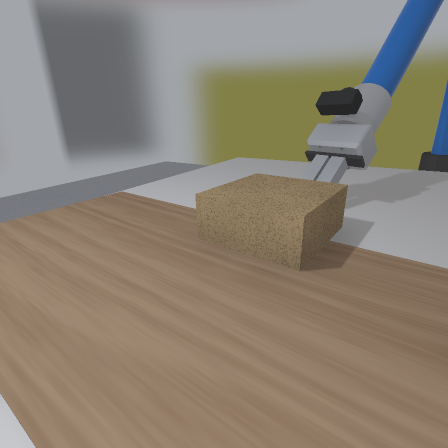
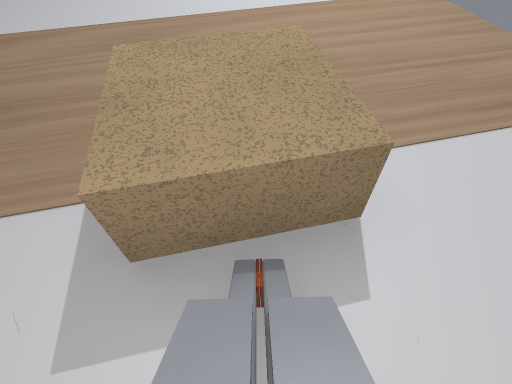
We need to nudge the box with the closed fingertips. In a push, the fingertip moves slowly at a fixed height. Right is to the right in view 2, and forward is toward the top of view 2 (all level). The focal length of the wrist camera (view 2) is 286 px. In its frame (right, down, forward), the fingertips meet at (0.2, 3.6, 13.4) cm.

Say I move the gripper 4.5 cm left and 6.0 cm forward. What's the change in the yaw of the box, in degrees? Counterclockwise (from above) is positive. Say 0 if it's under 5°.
-26
